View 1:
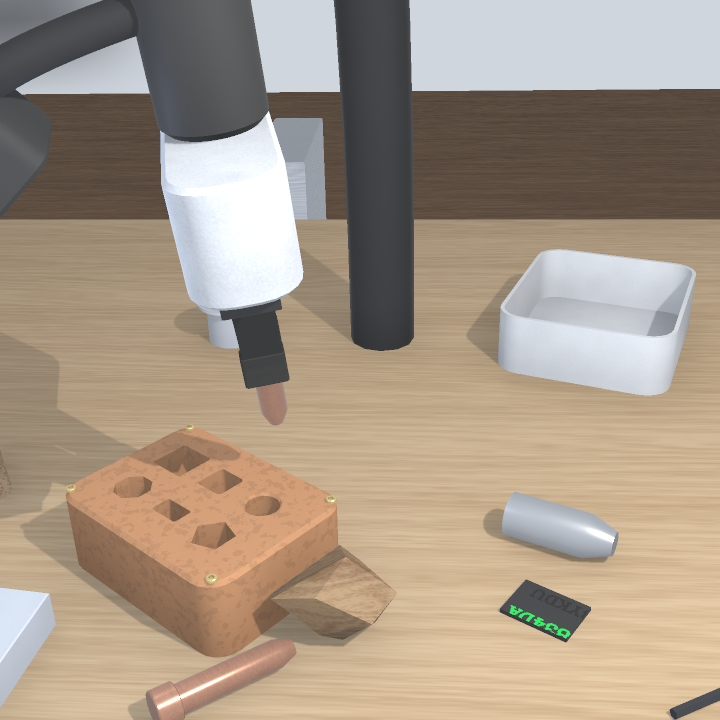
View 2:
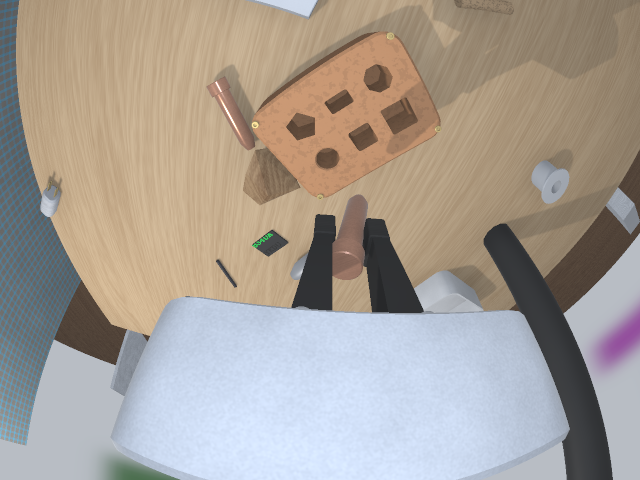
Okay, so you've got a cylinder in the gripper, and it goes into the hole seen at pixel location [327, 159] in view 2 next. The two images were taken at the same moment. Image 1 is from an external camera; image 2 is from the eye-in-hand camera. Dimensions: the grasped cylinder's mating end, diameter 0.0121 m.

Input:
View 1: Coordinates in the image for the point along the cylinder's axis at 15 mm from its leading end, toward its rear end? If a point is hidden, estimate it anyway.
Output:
[271, 396]
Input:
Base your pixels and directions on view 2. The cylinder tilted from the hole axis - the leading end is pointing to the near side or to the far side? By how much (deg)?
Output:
11.3 deg to the far side
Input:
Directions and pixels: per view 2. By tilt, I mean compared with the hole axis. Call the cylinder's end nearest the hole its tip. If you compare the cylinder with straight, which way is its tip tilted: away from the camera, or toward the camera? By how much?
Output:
Away from the camera, 11.3 degrees
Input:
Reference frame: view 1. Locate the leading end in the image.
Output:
[276, 419]
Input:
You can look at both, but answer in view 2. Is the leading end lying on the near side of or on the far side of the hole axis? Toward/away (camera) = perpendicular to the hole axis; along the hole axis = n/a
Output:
Far side
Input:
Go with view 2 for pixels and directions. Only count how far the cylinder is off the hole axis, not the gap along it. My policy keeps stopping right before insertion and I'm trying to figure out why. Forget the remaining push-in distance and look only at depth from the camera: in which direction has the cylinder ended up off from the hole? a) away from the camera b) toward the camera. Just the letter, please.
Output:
a
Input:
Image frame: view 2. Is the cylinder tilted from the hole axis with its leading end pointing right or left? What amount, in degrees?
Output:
13.5 deg right
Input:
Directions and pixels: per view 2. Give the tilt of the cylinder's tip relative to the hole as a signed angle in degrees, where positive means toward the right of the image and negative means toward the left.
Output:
+13.5°
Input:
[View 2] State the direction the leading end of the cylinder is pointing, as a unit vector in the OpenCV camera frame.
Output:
[0.23, -0.58, 0.78]
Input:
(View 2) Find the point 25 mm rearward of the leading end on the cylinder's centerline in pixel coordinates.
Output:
[354, 221]
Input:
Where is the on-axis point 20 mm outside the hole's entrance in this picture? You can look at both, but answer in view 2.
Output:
[330, 173]
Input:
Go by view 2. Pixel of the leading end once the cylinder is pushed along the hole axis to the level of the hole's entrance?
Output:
[350, 172]
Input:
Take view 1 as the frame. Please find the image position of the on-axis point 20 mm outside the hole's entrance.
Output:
[259, 466]
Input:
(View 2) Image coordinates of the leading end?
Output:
[358, 199]
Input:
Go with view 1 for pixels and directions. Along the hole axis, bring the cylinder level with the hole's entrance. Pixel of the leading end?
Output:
[280, 481]
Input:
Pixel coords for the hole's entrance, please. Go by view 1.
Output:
[262, 504]
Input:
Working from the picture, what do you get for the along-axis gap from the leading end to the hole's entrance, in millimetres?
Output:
33.2
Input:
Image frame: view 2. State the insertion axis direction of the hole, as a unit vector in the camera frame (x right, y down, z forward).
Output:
[-0.05, -0.69, 0.72]
